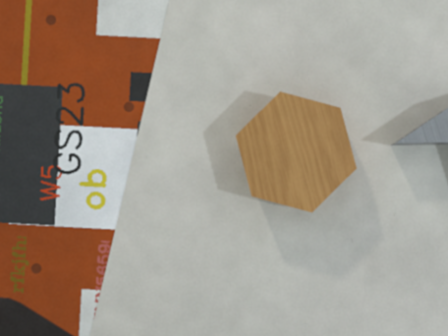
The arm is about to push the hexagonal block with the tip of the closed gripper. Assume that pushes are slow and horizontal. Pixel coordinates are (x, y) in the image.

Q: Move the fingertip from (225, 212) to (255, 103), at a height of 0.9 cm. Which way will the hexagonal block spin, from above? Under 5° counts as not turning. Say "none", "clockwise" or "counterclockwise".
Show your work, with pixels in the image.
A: In the image, it goes mostly up.
The center of mass is at (296, 153).
The push's line passes left of the center of mass.
Pushing up, left of the center of mass, turns it clockwise.
Answer: clockwise
